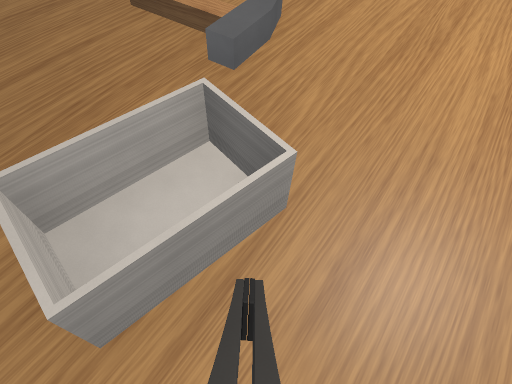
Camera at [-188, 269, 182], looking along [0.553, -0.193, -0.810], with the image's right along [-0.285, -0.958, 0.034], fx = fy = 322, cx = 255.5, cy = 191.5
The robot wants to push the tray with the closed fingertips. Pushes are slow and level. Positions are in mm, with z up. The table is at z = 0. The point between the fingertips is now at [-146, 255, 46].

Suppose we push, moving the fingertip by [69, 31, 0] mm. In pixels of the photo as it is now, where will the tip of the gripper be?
[155, 185]

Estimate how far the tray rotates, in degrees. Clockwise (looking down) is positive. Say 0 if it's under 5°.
0

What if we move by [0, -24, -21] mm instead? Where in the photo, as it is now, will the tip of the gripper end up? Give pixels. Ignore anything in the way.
[294, 296]

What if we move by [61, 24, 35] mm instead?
[157, 147]
